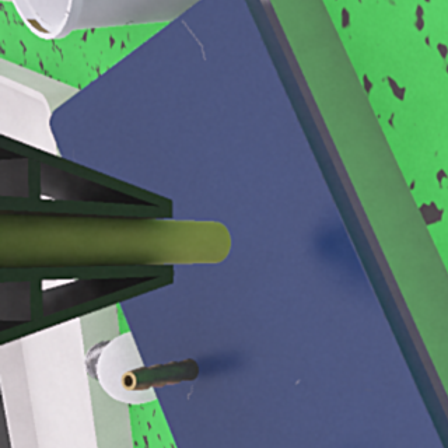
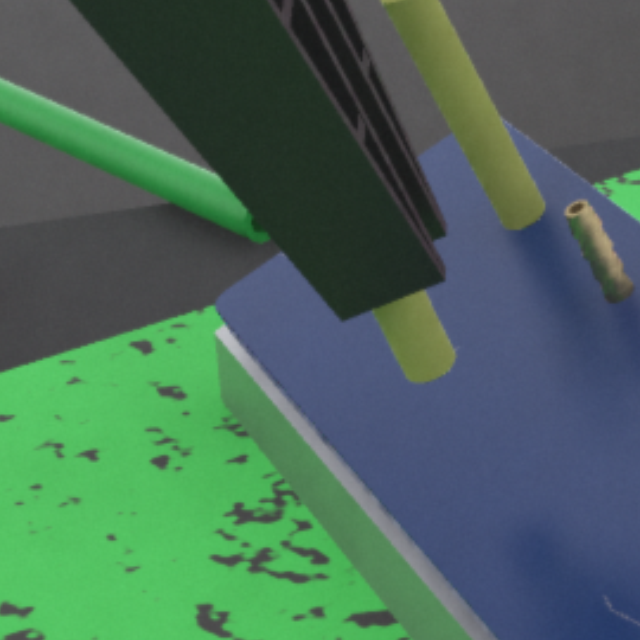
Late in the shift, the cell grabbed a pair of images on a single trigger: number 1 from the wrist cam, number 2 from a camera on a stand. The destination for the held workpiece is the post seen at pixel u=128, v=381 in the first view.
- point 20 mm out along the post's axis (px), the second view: (512, 84)
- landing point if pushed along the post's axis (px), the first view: (220, 242)
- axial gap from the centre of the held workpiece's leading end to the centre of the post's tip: 1 mm
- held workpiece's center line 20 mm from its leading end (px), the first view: (110, 241)
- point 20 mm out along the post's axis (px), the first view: (22, 400)
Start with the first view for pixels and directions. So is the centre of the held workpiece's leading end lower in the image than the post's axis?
no
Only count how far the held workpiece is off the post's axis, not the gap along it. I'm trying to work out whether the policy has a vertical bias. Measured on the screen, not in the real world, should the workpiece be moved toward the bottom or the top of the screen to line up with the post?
Bottom
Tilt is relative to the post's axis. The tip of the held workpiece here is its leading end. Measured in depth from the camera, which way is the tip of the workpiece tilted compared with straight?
Toward the camera
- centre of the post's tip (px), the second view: (576, 208)
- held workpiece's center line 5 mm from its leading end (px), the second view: (416, 335)
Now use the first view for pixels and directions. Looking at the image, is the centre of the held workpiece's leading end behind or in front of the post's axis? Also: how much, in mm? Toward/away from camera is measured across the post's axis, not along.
23 mm in front
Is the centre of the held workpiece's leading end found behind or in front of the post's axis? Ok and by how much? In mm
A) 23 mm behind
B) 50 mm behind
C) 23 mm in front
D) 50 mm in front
C
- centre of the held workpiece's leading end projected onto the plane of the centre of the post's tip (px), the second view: (434, 372)
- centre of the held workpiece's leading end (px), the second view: (431, 366)
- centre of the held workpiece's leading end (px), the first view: (216, 242)
